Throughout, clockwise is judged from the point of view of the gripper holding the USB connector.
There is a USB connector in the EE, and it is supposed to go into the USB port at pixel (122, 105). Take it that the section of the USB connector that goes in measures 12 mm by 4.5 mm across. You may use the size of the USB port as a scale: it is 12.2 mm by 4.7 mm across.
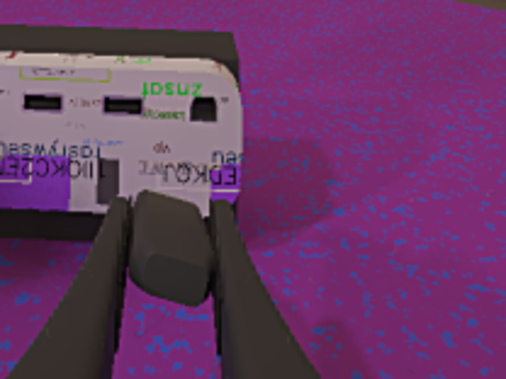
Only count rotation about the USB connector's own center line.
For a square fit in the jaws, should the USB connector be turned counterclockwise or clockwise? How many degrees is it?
Counterclockwise, 13.7°
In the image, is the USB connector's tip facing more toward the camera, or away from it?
Away
